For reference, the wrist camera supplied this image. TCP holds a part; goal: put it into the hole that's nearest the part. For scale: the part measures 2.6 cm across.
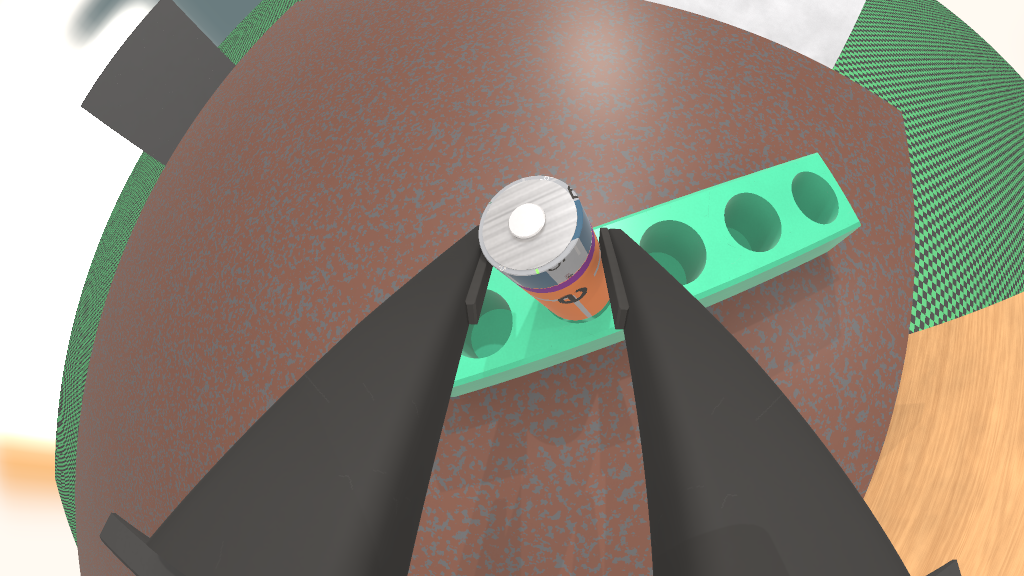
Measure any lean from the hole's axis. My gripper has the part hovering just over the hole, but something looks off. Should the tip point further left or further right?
Further left.
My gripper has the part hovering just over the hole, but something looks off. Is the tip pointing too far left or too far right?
Too far right.
